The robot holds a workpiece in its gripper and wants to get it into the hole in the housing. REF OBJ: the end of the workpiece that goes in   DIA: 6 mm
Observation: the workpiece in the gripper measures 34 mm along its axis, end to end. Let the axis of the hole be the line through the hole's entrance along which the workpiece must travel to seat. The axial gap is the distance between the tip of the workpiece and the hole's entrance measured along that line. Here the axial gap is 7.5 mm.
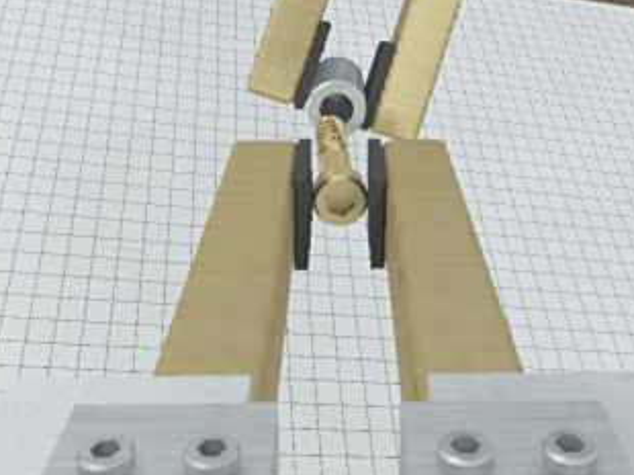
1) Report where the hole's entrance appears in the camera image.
[336, 109]
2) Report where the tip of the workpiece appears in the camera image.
[330, 129]
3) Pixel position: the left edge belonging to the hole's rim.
[319, 109]
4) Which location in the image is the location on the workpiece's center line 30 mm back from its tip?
[339, 191]
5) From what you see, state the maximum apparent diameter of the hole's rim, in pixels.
34 px
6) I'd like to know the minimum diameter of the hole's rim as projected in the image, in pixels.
33 px
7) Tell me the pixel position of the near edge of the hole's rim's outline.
[336, 93]
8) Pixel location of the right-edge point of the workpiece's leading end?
[344, 129]
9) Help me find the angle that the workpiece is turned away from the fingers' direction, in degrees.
5.0 deg
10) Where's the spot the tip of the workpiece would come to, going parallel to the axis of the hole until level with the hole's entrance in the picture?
[330, 118]
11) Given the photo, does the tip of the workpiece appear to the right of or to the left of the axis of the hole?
Left
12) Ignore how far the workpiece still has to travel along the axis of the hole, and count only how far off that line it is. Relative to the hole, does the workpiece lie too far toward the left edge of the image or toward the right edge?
It lies too far toward the left edge.
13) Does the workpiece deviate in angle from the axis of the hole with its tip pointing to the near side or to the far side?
Near side
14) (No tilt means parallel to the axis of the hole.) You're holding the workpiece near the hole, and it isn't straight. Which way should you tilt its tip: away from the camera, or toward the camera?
away
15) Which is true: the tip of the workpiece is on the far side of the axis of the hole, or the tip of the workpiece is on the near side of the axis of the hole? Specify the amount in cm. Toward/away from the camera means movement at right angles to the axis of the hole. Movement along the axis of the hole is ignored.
Far side, 0.19 cm
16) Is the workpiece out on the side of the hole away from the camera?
Yes
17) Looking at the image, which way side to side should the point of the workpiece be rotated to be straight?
Right
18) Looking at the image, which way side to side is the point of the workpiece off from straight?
Left
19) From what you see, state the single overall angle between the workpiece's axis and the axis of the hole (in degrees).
5.0 deg
